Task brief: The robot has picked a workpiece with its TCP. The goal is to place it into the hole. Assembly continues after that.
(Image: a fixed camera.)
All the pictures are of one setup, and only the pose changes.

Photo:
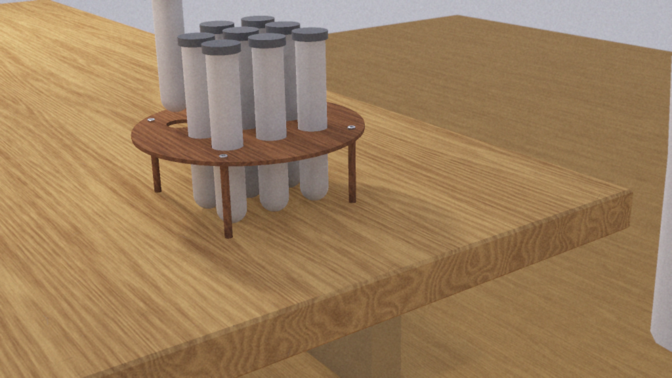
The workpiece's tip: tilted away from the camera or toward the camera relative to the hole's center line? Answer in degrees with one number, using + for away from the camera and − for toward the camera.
0

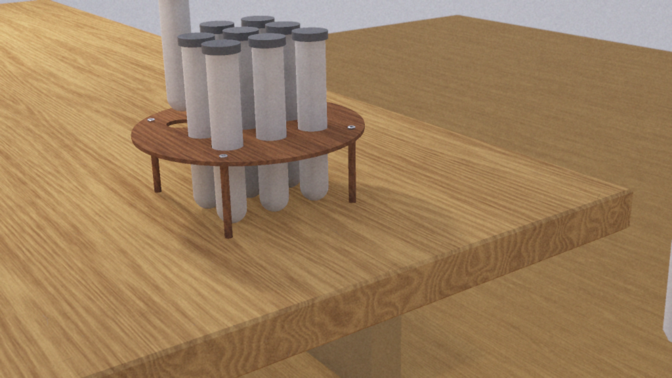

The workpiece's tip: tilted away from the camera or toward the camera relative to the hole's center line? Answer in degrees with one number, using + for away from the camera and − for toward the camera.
0

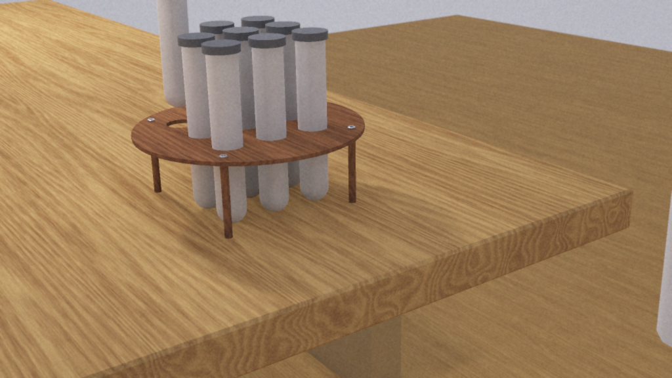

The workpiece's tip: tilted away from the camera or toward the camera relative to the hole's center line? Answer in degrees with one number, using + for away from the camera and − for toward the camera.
0

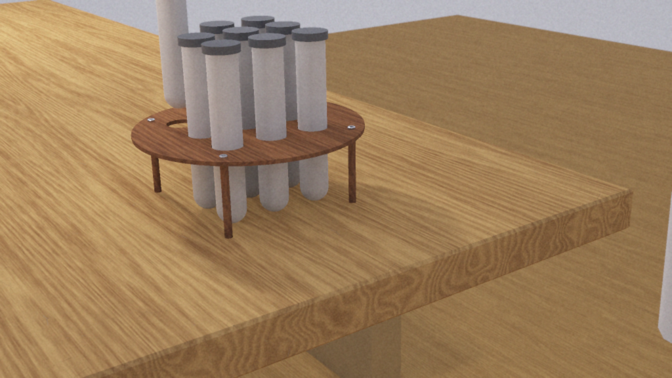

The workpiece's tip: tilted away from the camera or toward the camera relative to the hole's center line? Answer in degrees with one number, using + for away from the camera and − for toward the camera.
0

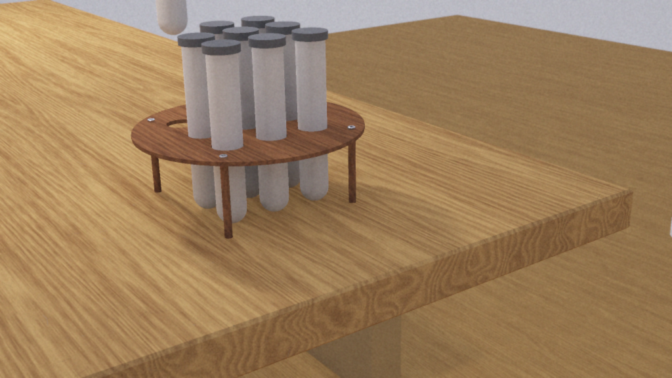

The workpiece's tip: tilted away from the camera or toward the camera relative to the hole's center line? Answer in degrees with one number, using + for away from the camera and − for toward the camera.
0

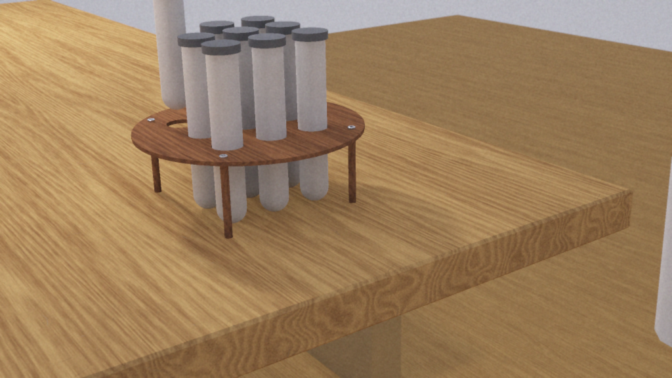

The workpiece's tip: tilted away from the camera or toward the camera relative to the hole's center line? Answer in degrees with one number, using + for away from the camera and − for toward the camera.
0

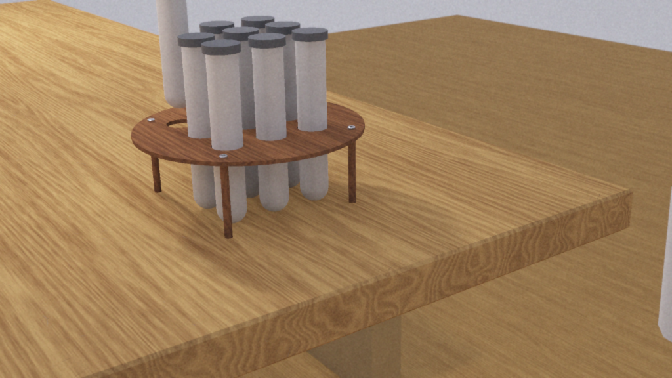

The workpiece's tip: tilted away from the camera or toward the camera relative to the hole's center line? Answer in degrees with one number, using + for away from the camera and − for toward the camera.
0

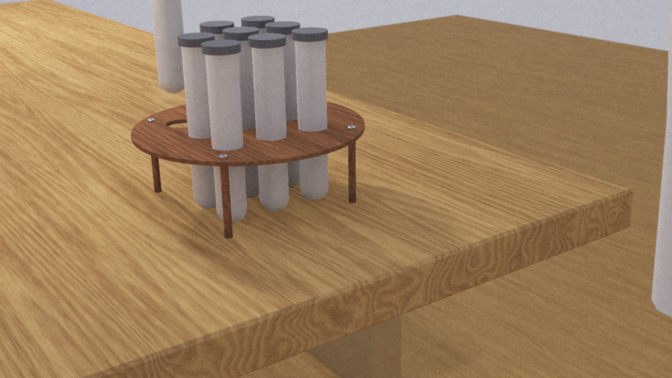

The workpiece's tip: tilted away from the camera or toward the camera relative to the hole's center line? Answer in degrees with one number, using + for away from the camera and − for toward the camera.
0
